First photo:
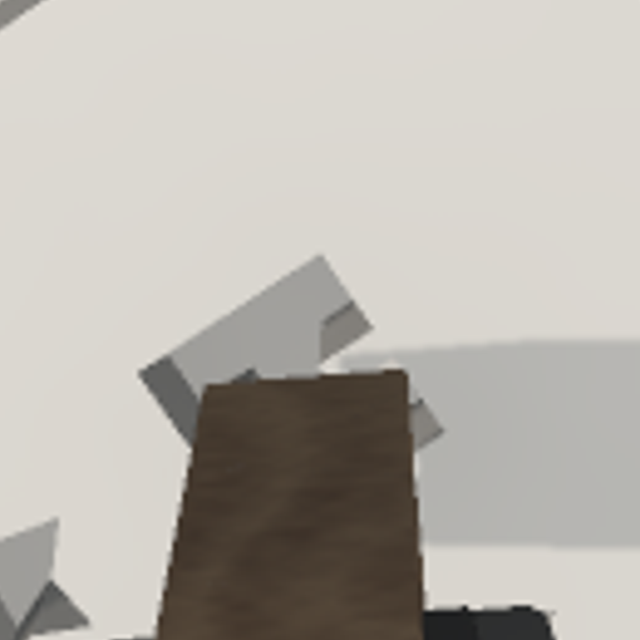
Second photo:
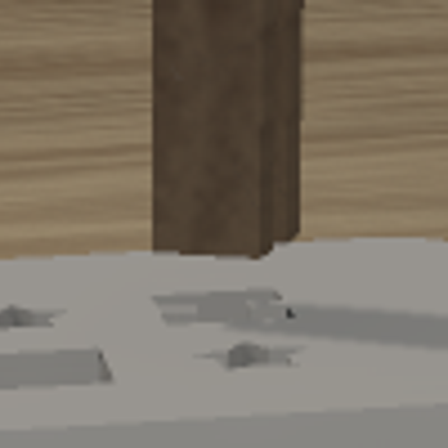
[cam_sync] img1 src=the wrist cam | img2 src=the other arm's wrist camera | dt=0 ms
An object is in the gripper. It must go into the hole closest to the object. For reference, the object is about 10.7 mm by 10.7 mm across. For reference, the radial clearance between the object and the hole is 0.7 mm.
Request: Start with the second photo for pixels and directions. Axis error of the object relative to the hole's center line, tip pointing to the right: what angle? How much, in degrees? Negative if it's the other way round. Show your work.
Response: Tip at [225, 244]
20 mm back along its center line: [228, 25]
If it were straight, that would be at [225, 26]
The difference has a component of 3.1 px to the right
At about 10.95 px/mm, that's 3.1 / 10.95 = 0.3 mm
Its tail end leans asin(0.3 / 20) = 1° that way, so its tip points to the left
Answer: -1
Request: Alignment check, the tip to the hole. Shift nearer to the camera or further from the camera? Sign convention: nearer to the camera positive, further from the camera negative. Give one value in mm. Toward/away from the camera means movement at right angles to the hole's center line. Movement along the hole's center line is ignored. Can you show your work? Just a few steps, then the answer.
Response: The second photo: tip at [225, 244], hole at [221, 306]
The first photo: tip at [314, 474], hole at [291, 403]
Let g be the gap along the axis, d the offset away from the second photo's camera, and s the offset to the right in the second photo
s ≈ 0.4 mm
In the second photo it looks 5.7 mm out along the axis: 0.97 g + 0.23 d = 5.7
In the first photo it looks 3.6 mm out along the axis: 0.28 g - 0.81 d - 0.51 s = 3.6
Solving: g = 6.5 mm, d = -2.5 mm
Answer: -2.5
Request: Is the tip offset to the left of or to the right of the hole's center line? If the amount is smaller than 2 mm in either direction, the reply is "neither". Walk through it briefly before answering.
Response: Tip at [225, 244], hole at [221, 306]
Gap along the axis ≈ 6.4 mm
Pushed straight in, it lands at [225, 312]
Its miss has a component of 3.9 px to the right
Scale that way ≈ 10.54 px/mm
Offset = 3.9 / 10.54 = 0.4 mm
Answer: neither
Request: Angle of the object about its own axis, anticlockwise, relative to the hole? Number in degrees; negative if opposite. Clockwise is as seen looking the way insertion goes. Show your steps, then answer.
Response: Across its tip, its midline runs from [172, 241] to [279, 247]
Matched to the hole, that would run from [169, 247] to [282, 242]
So it's rolled about 29° clockwise
Answer: -29
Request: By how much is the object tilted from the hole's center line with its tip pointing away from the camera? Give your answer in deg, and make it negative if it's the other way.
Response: -1
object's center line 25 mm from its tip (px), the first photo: [305, 630]
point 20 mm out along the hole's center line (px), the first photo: [278, 517]
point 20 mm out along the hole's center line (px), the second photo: [221, 92]
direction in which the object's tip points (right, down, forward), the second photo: [0.04, 0.91, 0.42]
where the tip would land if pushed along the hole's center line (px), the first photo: [316, 439]
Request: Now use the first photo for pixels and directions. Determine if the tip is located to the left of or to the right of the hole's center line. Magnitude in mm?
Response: right, 1.6 mm
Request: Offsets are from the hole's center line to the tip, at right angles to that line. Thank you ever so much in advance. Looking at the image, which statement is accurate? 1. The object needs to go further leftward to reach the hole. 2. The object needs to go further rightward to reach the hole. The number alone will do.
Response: 1
